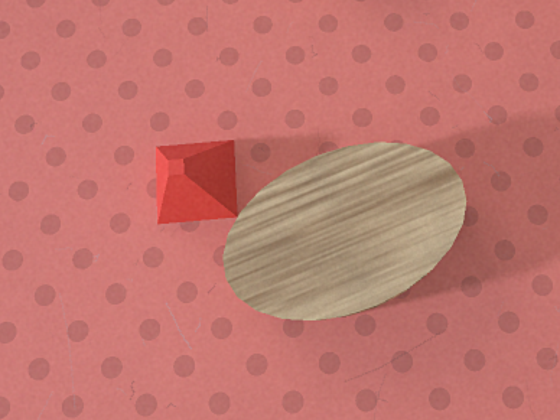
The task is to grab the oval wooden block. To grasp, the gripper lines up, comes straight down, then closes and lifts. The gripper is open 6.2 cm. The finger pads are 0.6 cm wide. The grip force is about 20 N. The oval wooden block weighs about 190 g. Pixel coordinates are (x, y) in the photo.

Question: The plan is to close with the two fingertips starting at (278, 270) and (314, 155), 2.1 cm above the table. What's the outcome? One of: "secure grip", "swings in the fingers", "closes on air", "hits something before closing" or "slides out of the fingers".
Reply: hits something before closing
